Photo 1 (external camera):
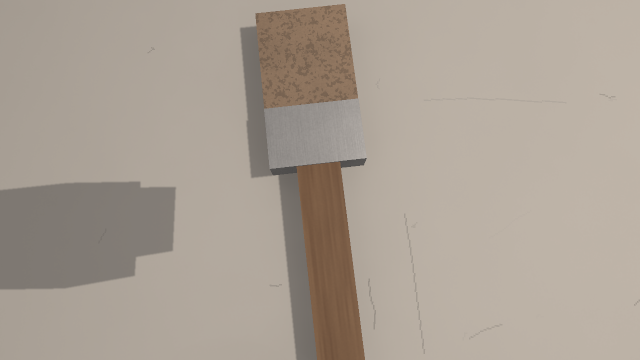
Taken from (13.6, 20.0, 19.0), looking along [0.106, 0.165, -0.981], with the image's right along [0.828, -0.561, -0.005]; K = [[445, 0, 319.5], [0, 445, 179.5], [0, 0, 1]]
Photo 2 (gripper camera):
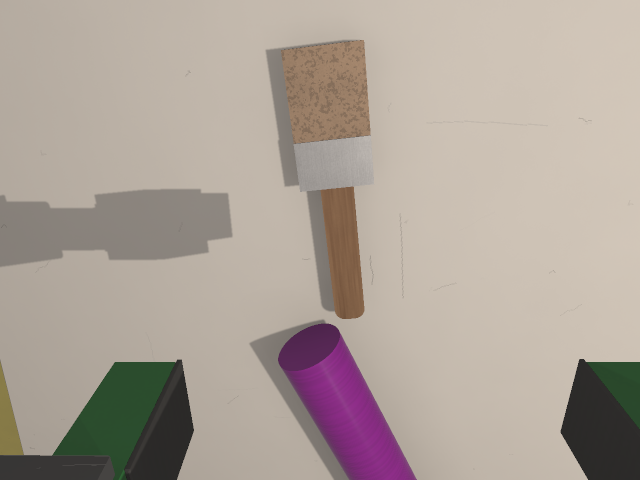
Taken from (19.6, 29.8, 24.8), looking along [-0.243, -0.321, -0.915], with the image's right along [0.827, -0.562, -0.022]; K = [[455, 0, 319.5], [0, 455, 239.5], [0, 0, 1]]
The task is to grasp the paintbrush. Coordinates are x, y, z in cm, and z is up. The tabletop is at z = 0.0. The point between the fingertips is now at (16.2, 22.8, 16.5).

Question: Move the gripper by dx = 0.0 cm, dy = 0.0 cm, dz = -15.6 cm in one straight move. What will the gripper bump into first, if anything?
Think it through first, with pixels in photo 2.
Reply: Path of the gripper's tip: (376, 396) to (350, 192)
Height above the table: 16.5 cm to 0.8 cm
Nothing is in the way.
Answer: Nothing

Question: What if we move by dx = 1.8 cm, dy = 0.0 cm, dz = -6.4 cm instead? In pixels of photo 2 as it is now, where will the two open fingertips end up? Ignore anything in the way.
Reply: (277, 246) and (530, 244)

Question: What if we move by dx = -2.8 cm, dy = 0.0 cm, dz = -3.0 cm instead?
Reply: (148, 364) and (435, 364)
